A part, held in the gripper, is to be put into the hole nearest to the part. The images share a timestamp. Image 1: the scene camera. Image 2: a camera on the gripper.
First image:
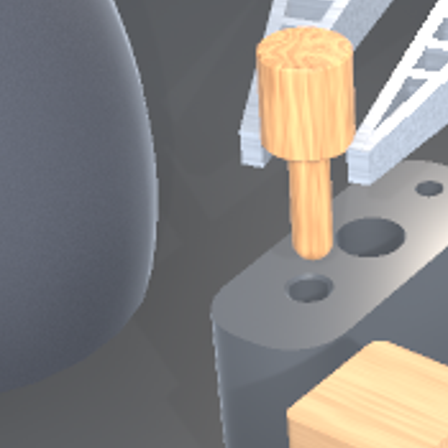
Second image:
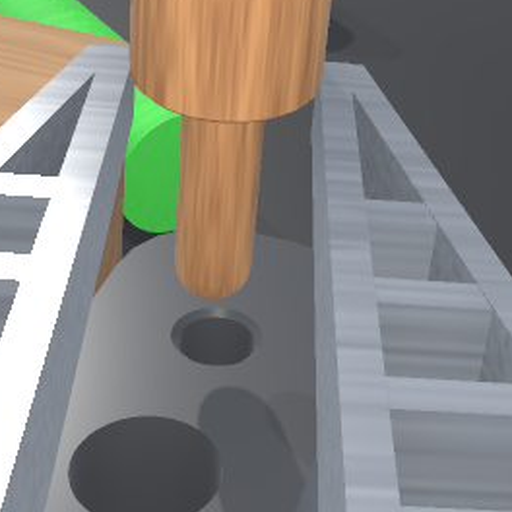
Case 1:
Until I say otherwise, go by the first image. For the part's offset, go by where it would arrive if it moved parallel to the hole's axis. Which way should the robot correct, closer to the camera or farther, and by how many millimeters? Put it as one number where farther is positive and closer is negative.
-1 mm
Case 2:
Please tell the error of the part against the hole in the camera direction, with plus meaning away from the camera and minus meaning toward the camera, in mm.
+1 mm
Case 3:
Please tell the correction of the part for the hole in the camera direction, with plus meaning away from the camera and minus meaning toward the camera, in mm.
-1 mm
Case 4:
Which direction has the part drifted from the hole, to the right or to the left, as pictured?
It has drifted to the right.
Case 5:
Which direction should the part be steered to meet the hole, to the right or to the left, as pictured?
It should be steered to the left.
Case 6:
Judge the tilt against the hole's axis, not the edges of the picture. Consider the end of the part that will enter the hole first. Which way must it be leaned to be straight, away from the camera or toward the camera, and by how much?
Away from the camera, 3°
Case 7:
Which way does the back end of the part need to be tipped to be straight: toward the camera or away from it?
The back end needs to be tipped toward the camera.
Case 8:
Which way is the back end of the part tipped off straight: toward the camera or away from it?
The back end is tipped away from the camera.
